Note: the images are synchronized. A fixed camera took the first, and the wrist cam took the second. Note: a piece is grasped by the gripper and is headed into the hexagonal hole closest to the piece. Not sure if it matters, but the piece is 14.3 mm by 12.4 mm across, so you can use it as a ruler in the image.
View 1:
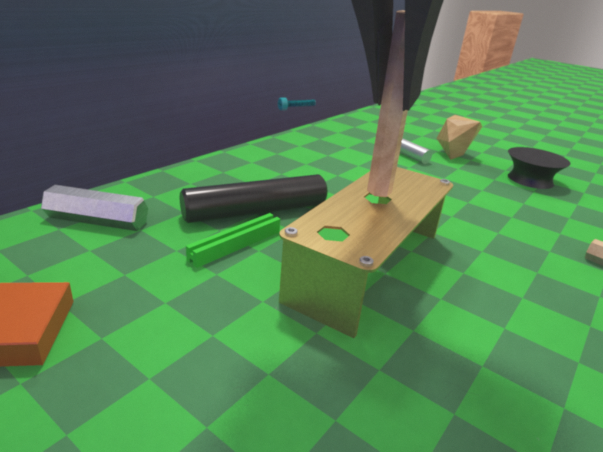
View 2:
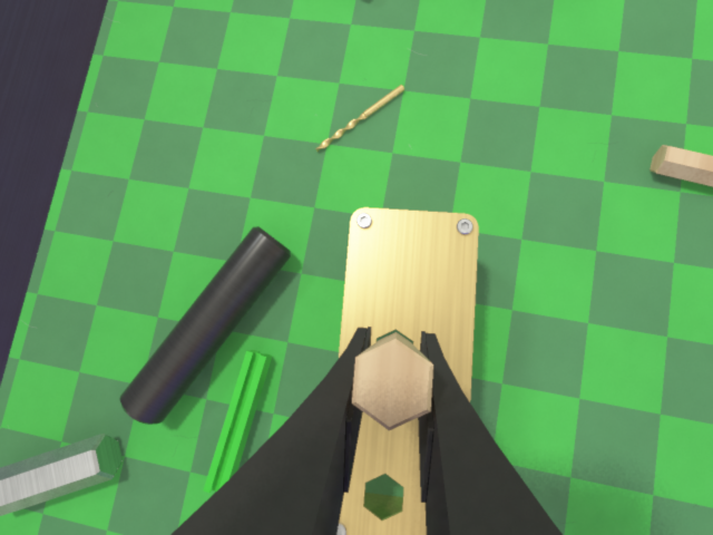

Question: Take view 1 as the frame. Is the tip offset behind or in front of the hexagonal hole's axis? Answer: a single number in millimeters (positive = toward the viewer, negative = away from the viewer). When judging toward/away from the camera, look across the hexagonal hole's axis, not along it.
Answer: 0.1
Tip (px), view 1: (379, 192)
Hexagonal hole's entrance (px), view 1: (377, 198)
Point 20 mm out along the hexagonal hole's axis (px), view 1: (383, 165)
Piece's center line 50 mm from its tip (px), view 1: (394, 104)
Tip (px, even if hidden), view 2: (394, 351)
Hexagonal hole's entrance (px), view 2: (394, 350)
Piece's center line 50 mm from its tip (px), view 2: (394, 362)
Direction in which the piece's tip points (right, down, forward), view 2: [0.09, 0.14, 0.99]
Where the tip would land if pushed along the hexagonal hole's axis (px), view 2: (394, 350)
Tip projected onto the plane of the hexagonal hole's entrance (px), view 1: (378, 198)
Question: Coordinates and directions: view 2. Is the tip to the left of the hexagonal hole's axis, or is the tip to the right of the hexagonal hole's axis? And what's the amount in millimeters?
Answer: Right, 0.2 mm
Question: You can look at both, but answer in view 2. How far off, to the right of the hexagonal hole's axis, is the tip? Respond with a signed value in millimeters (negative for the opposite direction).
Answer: 0.2
